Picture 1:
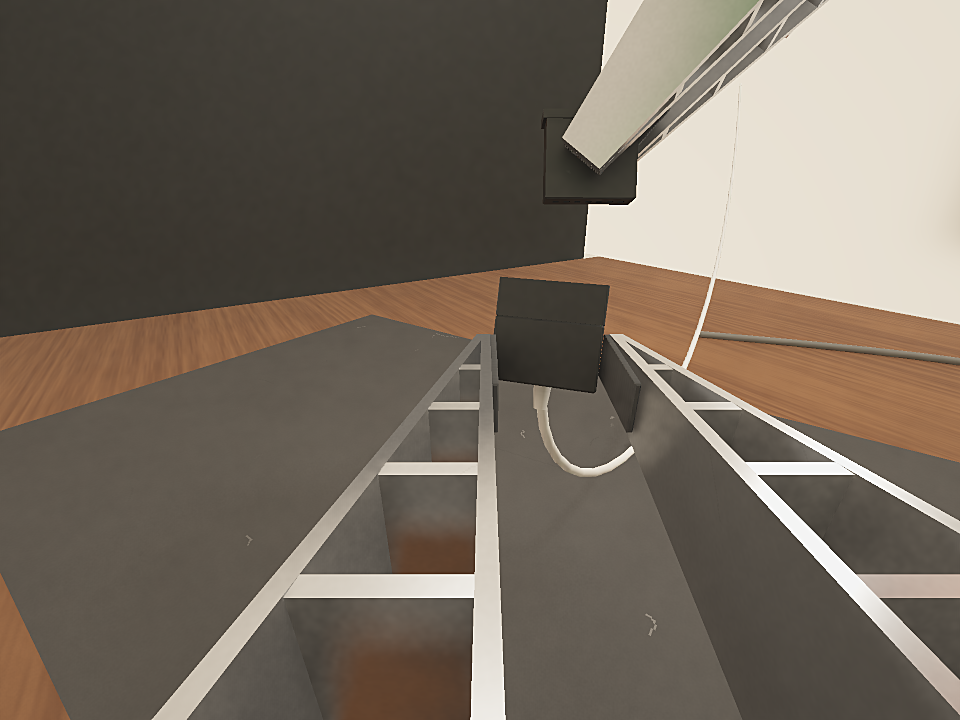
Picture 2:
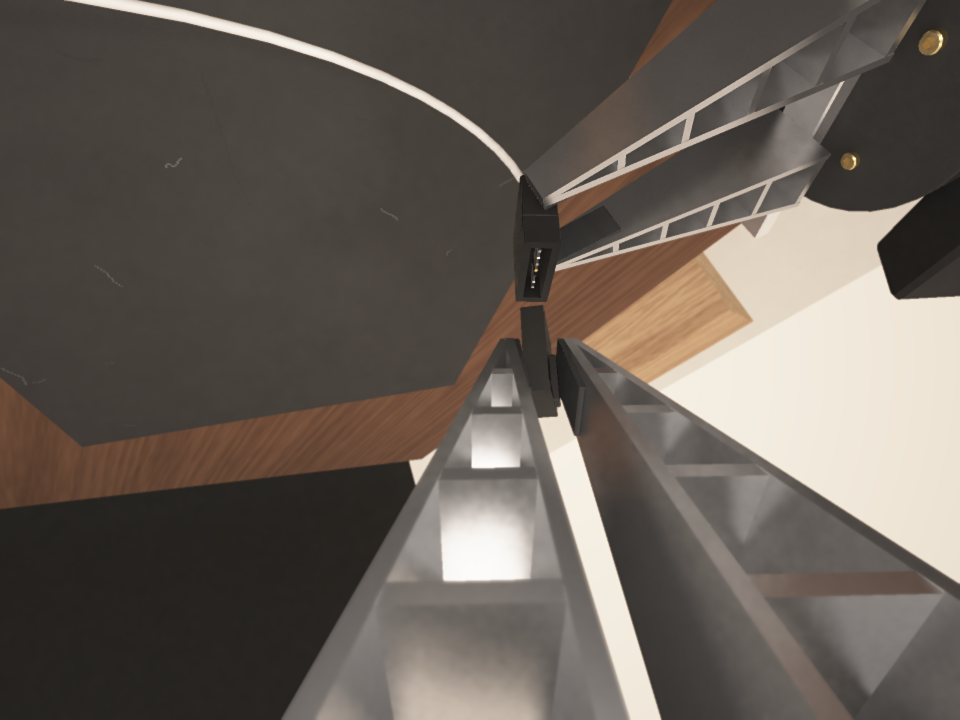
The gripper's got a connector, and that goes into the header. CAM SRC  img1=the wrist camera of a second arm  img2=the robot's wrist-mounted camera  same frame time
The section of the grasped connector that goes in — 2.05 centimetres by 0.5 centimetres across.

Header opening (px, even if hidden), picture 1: (555, 283)
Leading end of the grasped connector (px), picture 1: (588, 201)
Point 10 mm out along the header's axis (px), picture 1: (560, 240)
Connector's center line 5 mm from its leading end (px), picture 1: (588, 179)
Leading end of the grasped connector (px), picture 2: (536, 326)
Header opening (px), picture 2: (536, 274)
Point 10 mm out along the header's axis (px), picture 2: (538, 305)
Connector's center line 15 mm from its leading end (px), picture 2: (540, 386)
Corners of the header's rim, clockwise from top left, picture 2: (531, 248), (552, 248), (540, 297), (522, 297)
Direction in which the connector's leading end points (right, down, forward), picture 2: [-0.02, -0.93, 0.37]
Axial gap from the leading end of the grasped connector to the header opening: 19.4 mm
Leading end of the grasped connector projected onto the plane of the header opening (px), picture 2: (532, 262)
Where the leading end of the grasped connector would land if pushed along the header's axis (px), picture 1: (577, 285)

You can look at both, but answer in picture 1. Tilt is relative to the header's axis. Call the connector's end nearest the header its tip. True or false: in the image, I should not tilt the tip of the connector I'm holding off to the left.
False

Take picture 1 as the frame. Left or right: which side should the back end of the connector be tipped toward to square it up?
Right

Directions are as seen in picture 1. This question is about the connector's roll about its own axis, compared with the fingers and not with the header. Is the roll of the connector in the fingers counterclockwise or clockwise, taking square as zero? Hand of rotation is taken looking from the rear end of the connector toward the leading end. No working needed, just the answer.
Counterclockwise

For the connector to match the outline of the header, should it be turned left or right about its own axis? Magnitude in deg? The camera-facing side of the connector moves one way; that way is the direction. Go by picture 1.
Left, 13.9 degrees

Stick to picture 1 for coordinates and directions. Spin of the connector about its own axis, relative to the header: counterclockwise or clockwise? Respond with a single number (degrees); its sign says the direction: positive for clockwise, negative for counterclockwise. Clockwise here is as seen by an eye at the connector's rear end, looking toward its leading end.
-13.9

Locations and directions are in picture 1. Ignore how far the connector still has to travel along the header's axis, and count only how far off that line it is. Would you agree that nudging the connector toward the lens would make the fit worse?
No

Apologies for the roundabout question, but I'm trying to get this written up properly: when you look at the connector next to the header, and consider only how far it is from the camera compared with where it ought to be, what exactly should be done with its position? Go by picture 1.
Move it closer to the camera
